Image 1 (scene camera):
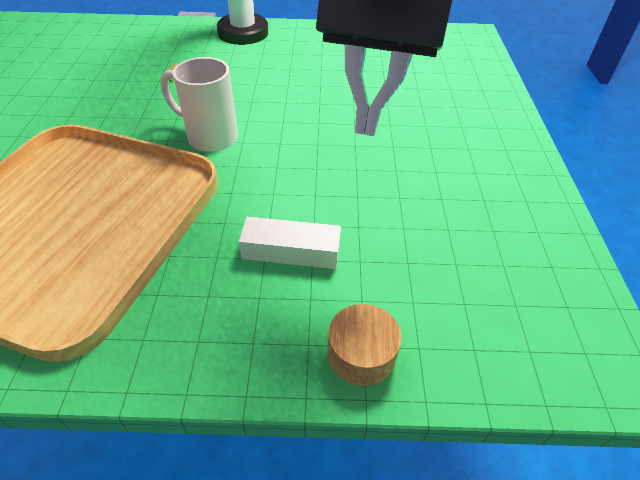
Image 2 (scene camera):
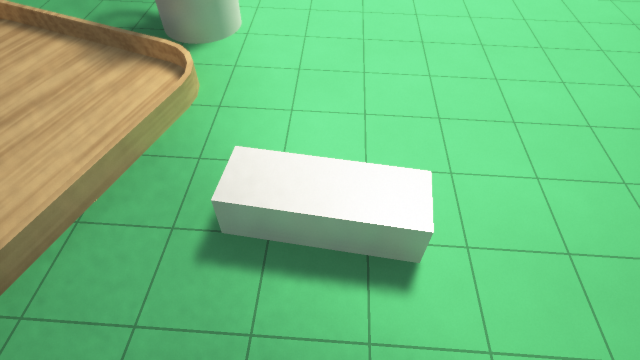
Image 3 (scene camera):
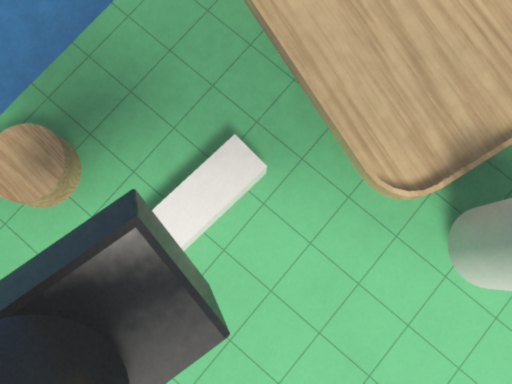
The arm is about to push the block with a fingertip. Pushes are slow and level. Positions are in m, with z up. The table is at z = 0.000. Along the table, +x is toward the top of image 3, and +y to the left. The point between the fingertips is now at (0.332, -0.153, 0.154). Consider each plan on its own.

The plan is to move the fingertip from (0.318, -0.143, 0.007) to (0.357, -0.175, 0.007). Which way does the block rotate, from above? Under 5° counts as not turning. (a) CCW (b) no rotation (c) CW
b

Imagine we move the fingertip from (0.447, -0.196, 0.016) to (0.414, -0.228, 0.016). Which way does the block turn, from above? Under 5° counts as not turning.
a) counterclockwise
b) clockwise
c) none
b

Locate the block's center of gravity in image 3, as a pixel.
(205, 196)
